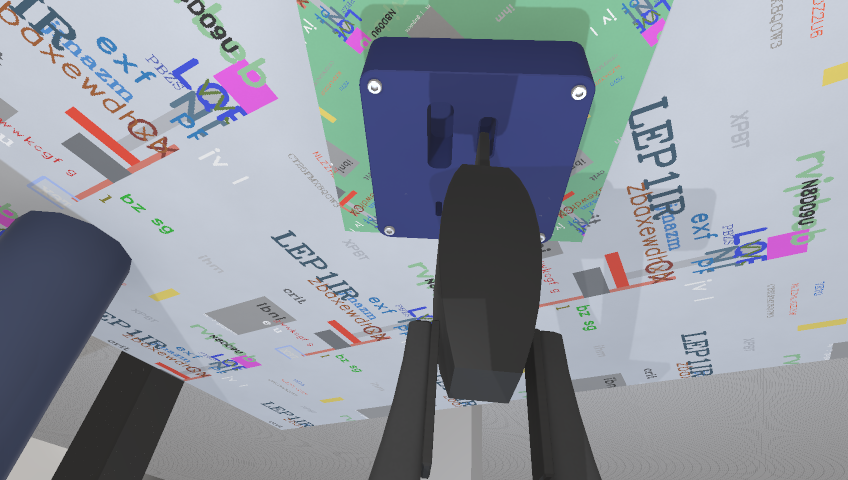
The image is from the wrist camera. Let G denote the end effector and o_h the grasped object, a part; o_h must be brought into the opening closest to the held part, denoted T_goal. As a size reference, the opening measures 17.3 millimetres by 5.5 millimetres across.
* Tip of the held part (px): [481, 148]
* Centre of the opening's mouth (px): [486, 139]
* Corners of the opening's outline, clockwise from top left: [481, 118], [496, 119], [491, 158], [477, 157]
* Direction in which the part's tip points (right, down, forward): [0.08, -0.75, 0.65]
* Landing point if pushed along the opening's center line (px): [481, 141]
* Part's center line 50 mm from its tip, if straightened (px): [483, 256]
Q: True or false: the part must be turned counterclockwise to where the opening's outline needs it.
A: True
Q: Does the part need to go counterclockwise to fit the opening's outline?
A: Yes
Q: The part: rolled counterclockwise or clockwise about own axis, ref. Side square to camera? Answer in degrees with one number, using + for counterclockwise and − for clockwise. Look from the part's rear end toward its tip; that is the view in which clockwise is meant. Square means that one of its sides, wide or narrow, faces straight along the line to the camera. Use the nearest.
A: -8
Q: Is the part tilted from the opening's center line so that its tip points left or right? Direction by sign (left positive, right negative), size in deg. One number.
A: 0
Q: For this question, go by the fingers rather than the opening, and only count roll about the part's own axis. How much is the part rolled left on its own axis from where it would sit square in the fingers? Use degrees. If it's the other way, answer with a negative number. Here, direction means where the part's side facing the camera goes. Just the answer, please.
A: 0
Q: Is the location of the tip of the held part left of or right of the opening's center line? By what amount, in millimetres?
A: Left, 1.9 mm
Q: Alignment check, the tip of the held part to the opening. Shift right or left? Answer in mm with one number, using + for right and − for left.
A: 1.9
